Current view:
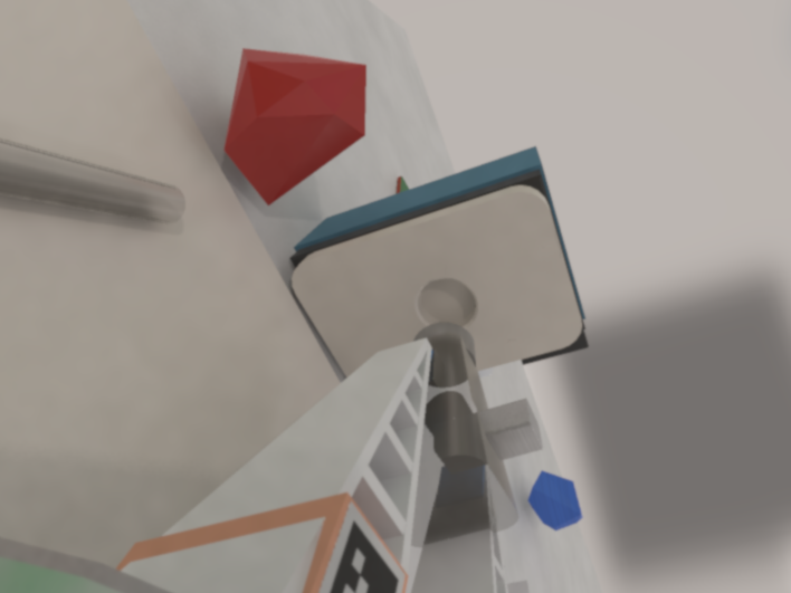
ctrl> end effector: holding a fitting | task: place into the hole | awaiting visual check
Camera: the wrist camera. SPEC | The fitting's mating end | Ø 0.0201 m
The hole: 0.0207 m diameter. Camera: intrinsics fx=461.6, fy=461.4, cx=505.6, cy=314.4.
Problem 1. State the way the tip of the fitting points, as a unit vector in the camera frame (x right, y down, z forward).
[-0.10, -0.63, 0.77]
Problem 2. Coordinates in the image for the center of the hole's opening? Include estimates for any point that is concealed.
(446,306)
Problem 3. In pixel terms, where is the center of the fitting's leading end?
(444,344)
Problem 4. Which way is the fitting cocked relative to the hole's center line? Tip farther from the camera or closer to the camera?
Closer
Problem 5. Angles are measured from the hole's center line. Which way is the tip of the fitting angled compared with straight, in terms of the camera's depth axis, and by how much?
Toward the camera, 8°
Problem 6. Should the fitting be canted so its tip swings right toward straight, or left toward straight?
Right
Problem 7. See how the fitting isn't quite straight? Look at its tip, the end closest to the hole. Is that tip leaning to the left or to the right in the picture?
Left
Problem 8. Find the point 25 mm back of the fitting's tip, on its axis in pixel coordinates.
(443,403)
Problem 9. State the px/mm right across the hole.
2.8
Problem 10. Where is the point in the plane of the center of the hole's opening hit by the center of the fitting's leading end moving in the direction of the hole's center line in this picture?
(449,318)
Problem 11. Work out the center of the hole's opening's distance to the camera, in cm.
16.5 cm
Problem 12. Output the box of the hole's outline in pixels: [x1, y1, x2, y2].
[417, 280, 475, 331]
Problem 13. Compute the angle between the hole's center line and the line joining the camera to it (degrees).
29
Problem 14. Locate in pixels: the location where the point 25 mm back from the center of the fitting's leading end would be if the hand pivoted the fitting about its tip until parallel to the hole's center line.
(433,392)
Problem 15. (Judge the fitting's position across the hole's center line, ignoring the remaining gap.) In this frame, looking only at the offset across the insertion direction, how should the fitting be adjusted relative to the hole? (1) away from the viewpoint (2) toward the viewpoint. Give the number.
2
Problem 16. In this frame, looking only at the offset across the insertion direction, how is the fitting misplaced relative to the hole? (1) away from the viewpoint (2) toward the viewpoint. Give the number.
1
